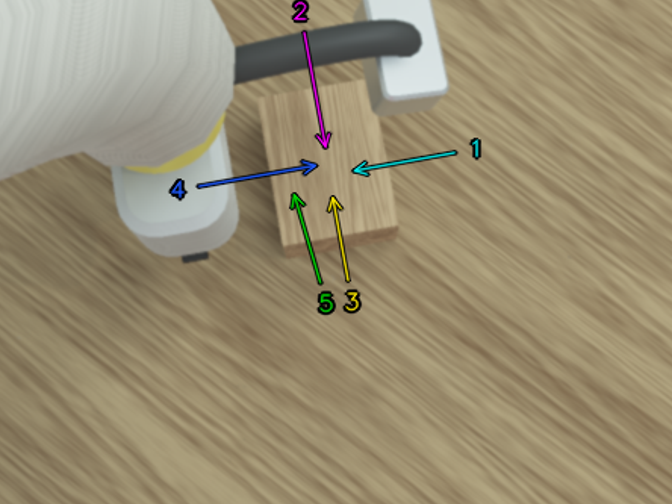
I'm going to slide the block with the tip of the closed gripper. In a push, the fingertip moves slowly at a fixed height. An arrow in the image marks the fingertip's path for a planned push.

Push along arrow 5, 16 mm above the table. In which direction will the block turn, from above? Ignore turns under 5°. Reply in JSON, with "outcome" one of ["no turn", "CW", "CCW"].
{"outcome": "CW"}
